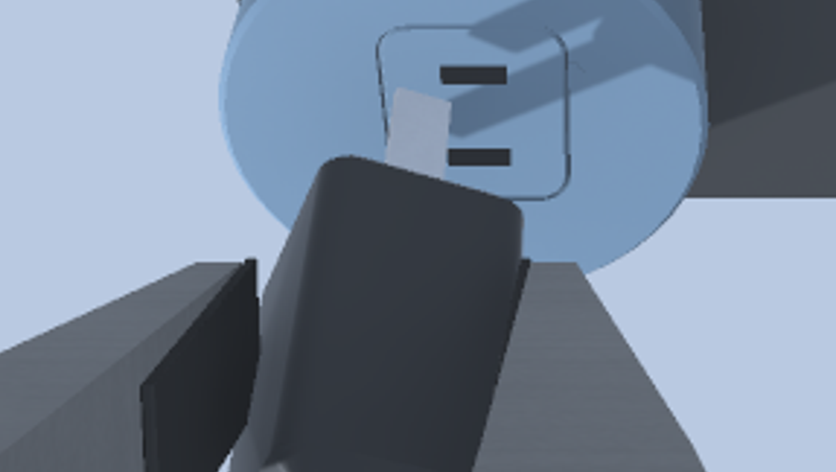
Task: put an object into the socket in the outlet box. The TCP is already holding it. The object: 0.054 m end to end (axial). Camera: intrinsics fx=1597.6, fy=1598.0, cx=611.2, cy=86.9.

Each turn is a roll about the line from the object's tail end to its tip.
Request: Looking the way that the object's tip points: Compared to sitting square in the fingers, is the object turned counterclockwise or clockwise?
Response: clockwise

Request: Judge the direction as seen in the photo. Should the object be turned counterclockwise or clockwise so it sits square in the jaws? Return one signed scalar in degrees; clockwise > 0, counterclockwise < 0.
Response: -23

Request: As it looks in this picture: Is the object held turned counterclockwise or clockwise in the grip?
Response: clockwise
